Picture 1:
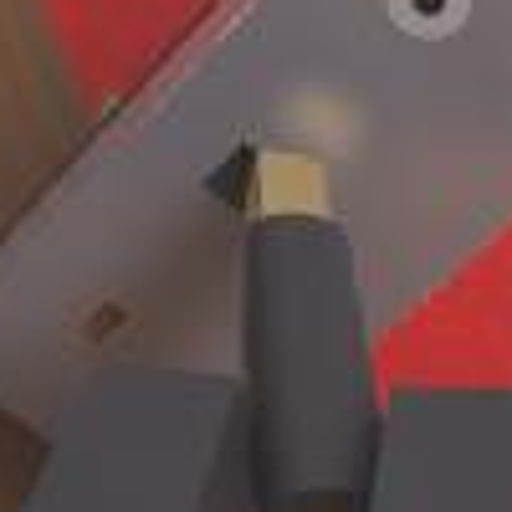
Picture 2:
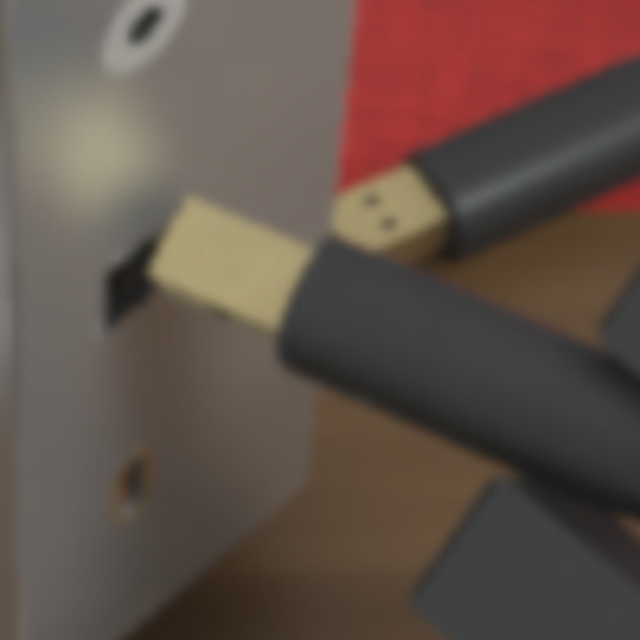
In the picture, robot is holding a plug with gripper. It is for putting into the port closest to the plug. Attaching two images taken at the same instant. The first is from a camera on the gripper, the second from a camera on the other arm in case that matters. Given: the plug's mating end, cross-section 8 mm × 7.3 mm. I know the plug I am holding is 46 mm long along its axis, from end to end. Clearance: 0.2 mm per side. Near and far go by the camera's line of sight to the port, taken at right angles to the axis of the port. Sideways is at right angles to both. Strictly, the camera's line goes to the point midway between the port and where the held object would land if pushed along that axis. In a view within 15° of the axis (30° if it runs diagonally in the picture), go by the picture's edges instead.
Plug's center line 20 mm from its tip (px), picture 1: [299, 309]
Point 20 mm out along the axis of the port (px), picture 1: [208, 282]
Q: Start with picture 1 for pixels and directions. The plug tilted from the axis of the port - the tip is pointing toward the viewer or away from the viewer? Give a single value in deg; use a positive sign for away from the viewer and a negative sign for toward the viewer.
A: -5.7
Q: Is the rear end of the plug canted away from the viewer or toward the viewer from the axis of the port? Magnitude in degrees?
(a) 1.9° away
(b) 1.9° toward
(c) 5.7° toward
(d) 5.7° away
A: d
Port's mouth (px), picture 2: [138, 276]
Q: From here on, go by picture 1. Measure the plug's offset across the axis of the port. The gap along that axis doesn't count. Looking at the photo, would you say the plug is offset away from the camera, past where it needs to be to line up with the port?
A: No
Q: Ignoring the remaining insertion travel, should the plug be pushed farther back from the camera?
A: Yes.
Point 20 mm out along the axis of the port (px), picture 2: [310, 421]
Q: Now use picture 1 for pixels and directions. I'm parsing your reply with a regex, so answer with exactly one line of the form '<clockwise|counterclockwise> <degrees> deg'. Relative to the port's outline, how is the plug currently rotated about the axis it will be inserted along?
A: counterclockwise 26.3 deg
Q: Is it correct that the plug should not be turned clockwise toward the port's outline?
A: No
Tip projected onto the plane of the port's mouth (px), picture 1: [288, 168]
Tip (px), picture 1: [284, 178]
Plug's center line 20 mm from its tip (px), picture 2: [395, 339]
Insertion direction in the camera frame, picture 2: [-0.71, -0.57, 0.41]
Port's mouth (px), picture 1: [249, 182]
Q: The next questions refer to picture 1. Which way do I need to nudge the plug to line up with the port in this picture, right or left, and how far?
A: Left, 4 mm
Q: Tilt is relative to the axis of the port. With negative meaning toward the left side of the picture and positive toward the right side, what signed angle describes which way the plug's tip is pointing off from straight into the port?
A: -16.5°
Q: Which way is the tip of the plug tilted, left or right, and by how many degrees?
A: Left, 16.5 degrees
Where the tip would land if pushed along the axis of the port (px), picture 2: [156, 228]
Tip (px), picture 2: [175, 244]
